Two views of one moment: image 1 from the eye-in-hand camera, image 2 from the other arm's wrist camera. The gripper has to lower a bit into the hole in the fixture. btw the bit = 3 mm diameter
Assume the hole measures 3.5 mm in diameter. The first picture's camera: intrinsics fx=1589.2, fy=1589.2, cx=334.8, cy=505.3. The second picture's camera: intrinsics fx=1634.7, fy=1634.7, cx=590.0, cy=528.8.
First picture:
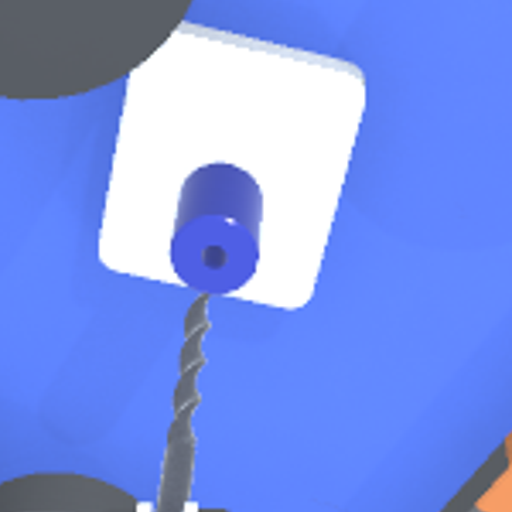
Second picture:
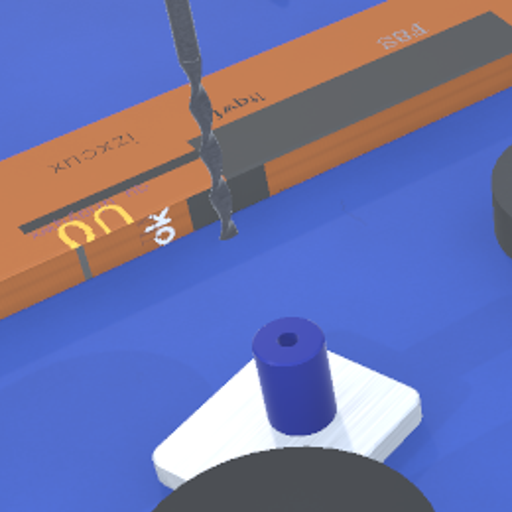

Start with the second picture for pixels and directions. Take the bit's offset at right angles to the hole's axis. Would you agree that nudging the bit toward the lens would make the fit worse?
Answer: Yes
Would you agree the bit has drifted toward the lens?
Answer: Yes
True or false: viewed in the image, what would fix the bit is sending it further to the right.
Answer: True
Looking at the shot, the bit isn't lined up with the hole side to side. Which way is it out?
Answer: Left
